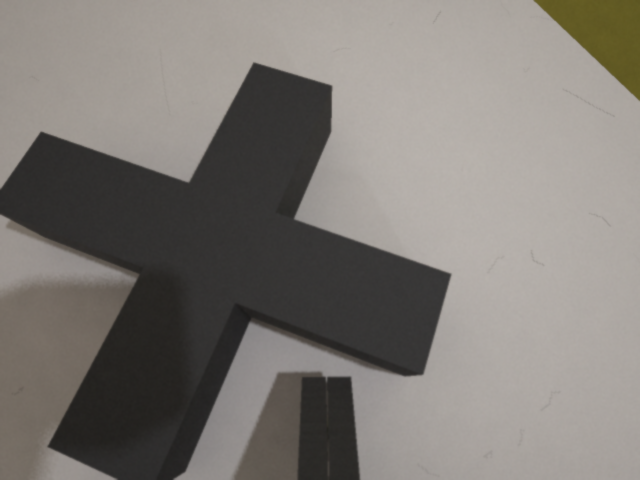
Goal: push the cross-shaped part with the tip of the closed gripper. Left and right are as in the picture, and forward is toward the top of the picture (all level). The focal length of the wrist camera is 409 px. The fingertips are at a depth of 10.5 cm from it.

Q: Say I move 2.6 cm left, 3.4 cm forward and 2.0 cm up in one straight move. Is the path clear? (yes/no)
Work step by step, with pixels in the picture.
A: Path of the gripper's tip: (327, 404) to (217, 257)
Height above the table: 0.8 cm to 2.8 cm
After 1.3 cm, a finger hits the cross-shaped part at (320, 334).
Answer: no

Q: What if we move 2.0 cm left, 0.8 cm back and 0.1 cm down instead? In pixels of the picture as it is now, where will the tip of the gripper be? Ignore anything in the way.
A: (247, 440)

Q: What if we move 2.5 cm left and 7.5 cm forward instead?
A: (246, 150)

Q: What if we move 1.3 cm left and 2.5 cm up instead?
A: (262, 410)
